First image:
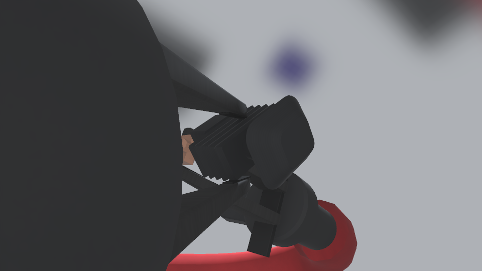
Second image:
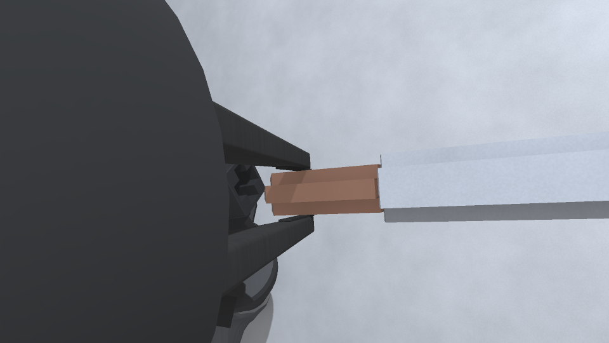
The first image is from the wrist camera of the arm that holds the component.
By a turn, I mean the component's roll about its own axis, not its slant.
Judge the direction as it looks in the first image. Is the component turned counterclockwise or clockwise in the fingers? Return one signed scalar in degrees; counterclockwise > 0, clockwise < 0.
29
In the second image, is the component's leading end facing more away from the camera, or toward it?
toward
